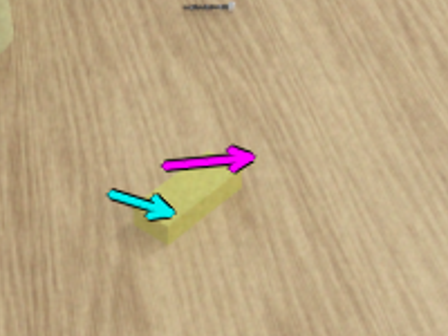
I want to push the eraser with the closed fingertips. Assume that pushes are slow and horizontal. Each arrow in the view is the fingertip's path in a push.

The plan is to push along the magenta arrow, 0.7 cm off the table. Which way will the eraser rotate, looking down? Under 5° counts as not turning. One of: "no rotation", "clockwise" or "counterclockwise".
clockwise

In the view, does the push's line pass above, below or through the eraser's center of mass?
Above it

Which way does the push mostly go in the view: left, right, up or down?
right

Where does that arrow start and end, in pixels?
From (166, 165) to (249, 157)
